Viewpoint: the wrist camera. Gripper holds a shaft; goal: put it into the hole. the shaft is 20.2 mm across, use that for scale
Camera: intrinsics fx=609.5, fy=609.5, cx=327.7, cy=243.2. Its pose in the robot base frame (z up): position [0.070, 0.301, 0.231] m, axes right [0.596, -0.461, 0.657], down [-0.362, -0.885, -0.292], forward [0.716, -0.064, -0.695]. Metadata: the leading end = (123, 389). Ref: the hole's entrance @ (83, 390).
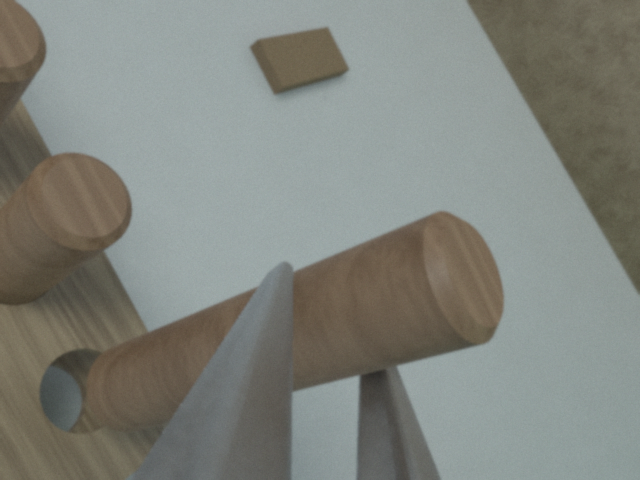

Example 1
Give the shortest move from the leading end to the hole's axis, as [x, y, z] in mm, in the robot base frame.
[-2.2, 3.2, 0.0]
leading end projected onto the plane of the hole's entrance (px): (97, 396)
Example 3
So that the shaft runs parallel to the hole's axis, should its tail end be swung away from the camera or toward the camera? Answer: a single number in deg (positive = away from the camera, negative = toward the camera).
-7
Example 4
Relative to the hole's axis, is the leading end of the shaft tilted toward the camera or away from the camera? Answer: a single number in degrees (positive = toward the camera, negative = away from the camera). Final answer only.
7
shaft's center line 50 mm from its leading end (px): (267, 341)
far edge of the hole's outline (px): (122, 378)
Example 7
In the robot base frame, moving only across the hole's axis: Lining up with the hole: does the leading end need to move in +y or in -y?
+y
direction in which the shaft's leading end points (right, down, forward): [-0.74, 0.32, 0.59]
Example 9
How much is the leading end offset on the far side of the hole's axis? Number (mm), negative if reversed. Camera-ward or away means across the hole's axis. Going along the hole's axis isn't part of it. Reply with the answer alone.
3
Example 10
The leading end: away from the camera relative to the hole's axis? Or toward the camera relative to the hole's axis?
away
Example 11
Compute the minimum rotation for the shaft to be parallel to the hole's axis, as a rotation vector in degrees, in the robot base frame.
[-1, -7, 0]
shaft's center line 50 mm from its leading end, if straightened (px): (242, 353)
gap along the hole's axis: 15 mm
